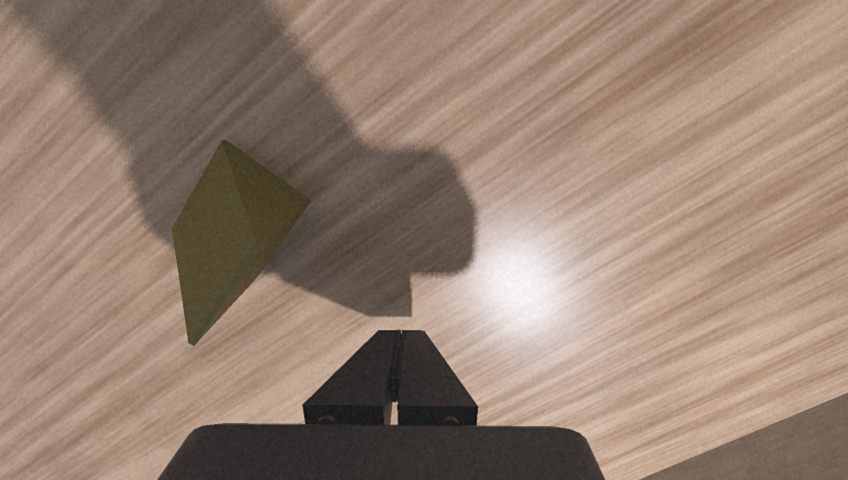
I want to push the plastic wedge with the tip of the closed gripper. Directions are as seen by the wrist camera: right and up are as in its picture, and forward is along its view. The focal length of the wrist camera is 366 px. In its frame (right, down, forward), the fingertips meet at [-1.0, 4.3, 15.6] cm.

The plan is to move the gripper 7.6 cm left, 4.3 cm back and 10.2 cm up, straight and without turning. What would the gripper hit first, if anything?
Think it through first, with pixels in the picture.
Path of the gripper's tip: [401, 340] to [147, 49]
Height above the table: 1.5 cm to 1.7 cm
After 4.3 cm, a finger hits the plastic wedge at [239, 279].
Answer: The plastic wedge

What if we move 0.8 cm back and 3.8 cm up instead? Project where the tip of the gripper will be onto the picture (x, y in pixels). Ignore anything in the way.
[400, 251]

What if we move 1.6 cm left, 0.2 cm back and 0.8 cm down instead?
[362, 361]
